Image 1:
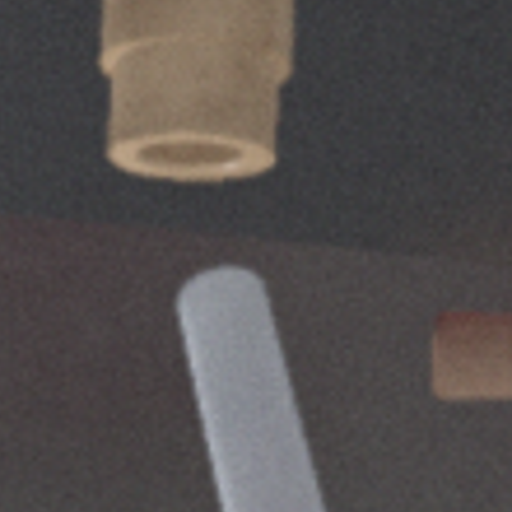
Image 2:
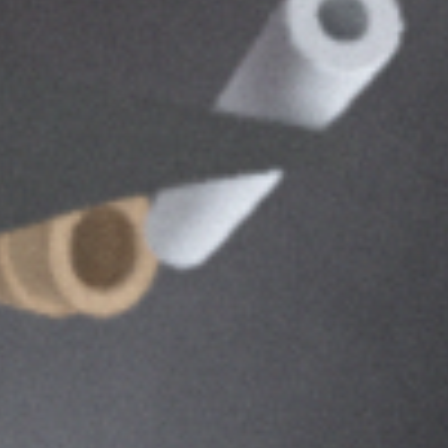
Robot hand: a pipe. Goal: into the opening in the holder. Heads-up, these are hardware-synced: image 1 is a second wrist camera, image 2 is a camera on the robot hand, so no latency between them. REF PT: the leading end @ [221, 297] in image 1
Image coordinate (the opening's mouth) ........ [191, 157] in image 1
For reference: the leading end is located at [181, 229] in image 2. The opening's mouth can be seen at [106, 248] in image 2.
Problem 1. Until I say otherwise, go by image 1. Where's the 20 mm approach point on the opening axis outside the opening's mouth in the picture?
[186, 288]
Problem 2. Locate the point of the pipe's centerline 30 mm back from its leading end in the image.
[261, 460]
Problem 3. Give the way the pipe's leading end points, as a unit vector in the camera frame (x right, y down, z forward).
[-0.26, -0.83, 0.49]
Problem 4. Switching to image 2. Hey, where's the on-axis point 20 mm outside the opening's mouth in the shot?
[173, 259]
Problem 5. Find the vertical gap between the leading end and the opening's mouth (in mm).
21.5 mm
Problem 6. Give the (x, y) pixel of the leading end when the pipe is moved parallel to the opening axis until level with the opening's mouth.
[108, 219]
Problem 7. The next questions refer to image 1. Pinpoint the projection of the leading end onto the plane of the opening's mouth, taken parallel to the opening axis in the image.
[226, 156]
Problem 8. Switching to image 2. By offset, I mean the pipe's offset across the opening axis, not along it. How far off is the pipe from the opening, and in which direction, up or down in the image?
5.3 mm up
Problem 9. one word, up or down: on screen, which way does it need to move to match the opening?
down
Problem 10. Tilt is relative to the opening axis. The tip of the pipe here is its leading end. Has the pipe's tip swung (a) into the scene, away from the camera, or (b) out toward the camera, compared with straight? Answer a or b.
a
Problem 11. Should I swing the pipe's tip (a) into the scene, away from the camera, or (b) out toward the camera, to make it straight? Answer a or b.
b
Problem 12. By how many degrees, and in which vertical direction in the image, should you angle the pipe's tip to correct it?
13° up
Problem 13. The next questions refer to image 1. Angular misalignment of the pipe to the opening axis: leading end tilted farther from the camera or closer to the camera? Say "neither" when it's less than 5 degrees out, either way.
farther
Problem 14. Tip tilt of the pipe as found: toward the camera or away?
As found, the tip is tilted 32° away from the camera.
